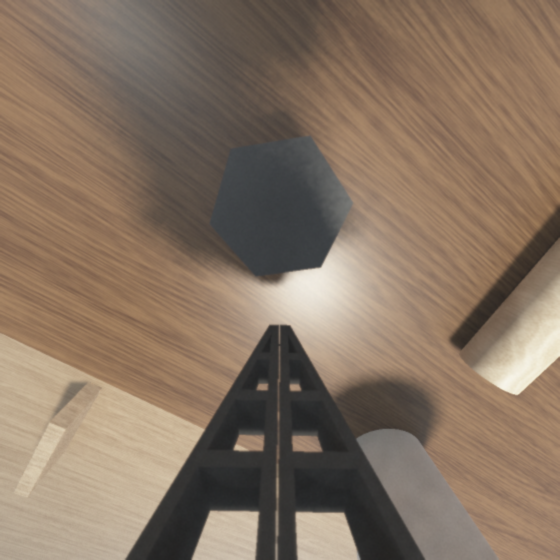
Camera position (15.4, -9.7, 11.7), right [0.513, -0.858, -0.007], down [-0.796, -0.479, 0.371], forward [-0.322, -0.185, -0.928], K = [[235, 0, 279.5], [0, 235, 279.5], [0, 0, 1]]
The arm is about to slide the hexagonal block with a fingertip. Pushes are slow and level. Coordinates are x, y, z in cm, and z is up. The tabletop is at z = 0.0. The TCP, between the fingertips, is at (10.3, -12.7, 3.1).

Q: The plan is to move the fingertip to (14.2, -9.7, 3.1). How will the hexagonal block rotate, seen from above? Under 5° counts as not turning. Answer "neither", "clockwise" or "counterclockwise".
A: clockwise
